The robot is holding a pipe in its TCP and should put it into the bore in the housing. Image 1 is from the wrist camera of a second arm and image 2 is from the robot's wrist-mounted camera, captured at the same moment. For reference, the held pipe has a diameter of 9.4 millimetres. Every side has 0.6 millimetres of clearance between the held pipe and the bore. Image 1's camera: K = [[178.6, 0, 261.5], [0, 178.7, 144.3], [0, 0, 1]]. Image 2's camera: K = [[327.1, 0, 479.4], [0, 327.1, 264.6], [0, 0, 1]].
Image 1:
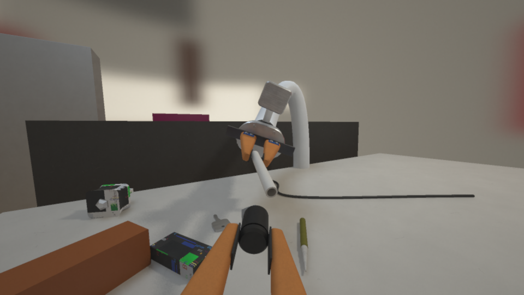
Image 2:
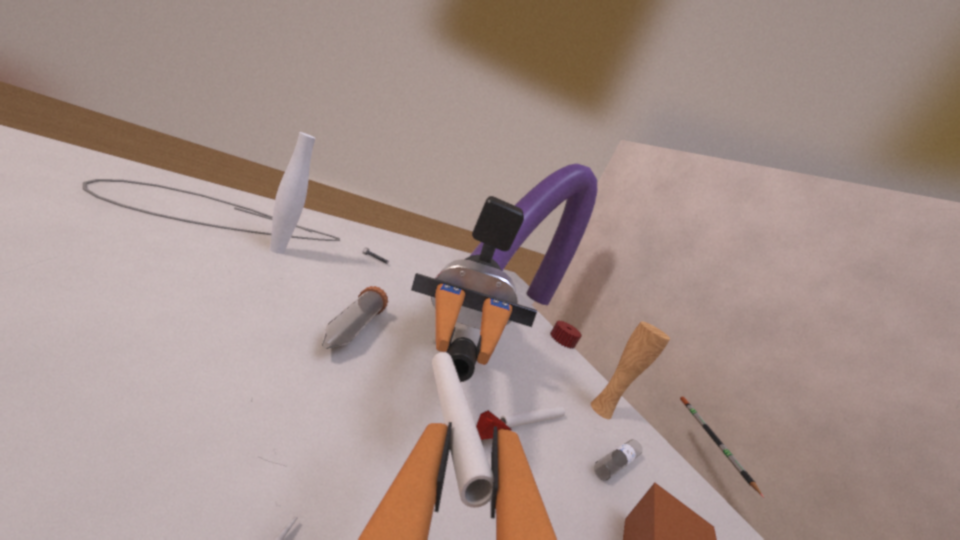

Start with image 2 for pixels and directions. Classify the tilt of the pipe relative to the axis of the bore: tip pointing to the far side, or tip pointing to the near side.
far side

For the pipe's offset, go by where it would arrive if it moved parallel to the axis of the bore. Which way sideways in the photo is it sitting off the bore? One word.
left

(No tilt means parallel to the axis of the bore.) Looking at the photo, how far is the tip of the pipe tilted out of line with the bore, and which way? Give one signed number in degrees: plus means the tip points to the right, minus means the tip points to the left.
-14.9°

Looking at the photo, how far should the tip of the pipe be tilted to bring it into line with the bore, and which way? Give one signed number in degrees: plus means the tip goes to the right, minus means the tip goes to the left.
14.9°

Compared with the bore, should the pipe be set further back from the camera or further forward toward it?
Further back
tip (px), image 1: (271, 192)
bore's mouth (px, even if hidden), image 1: (256, 216)
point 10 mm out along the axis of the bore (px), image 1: (257, 207)
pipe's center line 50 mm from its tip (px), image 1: (258, 164)
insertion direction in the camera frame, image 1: [-0.04, 0.21, -0.98]
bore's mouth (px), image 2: (459, 368)
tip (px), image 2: (441, 361)
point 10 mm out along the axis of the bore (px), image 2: (457, 377)
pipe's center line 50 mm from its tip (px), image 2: (460, 427)
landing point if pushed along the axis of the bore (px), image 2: (447, 346)
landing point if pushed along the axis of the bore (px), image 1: (272, 204)

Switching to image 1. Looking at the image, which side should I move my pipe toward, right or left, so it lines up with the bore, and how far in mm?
Left, 10.1 mm

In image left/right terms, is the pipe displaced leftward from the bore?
No
